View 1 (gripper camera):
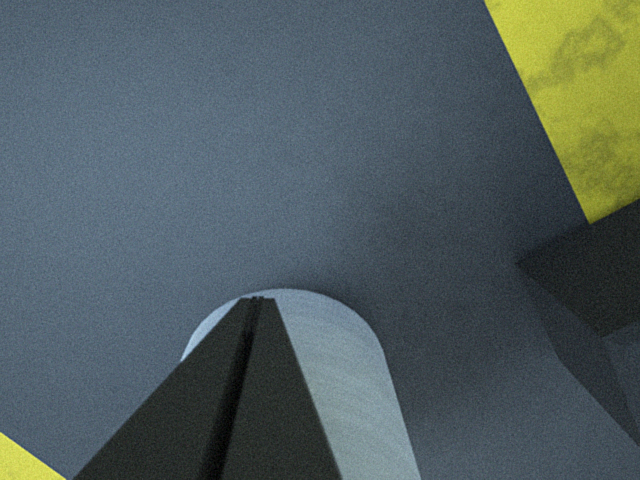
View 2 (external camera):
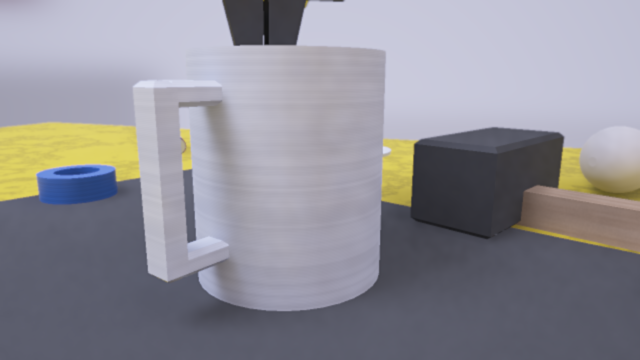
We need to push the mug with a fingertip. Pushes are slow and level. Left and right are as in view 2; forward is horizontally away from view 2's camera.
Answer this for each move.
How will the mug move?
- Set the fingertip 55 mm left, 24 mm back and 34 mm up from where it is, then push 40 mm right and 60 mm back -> It slides, and turns counterclockwise by about 25° (seen from above).
